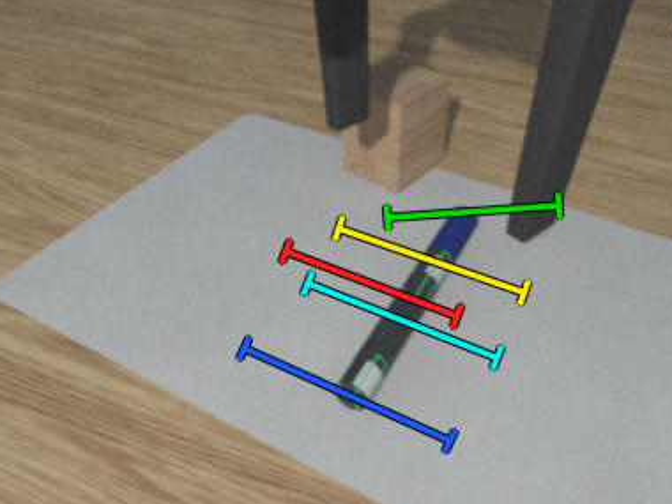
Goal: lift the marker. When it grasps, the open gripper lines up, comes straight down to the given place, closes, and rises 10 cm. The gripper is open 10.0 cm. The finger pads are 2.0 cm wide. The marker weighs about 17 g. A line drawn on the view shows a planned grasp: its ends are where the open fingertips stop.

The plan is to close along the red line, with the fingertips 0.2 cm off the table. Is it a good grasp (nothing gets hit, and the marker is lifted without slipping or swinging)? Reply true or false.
true
